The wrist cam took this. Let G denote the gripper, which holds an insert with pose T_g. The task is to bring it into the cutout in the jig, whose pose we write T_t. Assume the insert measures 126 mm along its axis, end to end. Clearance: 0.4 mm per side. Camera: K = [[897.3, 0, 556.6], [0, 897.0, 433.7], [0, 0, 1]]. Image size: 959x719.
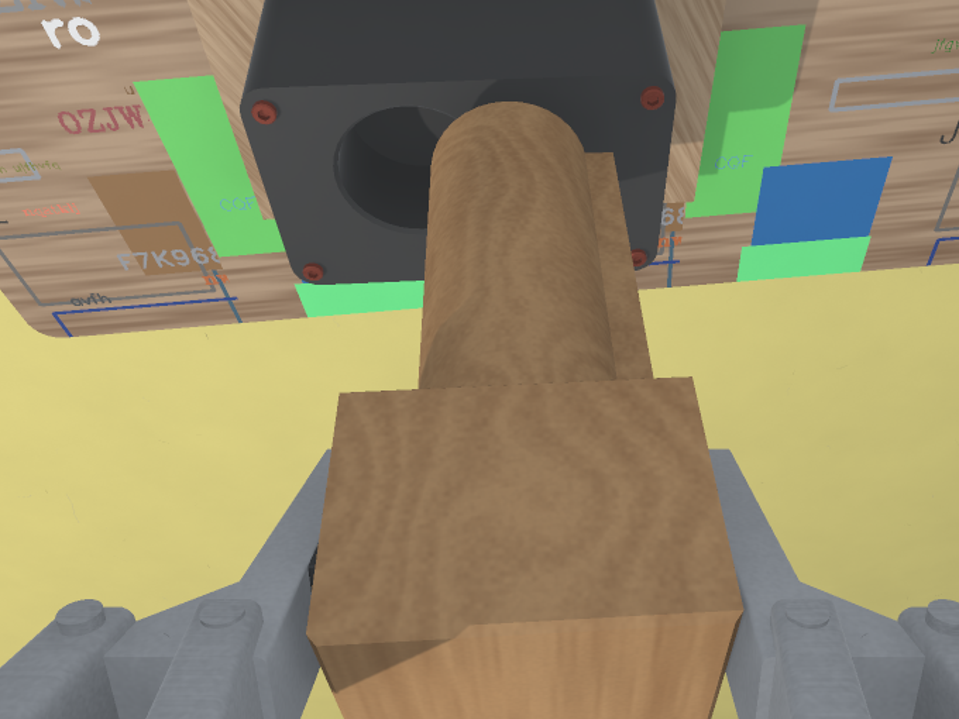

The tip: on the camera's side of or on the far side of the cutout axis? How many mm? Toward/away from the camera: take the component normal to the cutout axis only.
10 mm to the camera's side
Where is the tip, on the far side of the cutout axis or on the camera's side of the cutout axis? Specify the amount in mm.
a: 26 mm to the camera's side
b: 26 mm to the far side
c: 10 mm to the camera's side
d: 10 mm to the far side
c
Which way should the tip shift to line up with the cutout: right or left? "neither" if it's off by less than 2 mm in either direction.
left
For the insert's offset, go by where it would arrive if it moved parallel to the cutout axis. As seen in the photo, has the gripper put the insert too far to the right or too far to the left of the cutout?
It has put it too far to the right.
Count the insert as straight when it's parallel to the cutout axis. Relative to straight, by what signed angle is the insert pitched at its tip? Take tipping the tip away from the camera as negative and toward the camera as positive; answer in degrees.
-6°
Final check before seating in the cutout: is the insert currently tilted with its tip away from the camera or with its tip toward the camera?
It is tilted with its tip 6° away from the camera.
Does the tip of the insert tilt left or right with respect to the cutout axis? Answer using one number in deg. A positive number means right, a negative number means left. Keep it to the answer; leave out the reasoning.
+1
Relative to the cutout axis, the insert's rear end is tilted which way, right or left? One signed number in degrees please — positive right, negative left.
-1
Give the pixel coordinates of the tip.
(509, 174)
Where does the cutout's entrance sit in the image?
(414, 174)
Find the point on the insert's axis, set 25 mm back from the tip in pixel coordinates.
(512, 243)
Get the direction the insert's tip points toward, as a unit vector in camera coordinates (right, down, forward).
[-0.06, -0.75, 0.65]
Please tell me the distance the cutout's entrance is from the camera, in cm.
22.2 cm
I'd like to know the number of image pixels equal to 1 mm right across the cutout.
4.3
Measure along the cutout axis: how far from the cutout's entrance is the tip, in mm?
11 mm
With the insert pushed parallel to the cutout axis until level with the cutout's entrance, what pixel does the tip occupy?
(508, 142)
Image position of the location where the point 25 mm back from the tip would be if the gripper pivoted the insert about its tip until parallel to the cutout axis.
(513, 252)
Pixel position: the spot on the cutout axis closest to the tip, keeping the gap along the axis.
(413, 206)
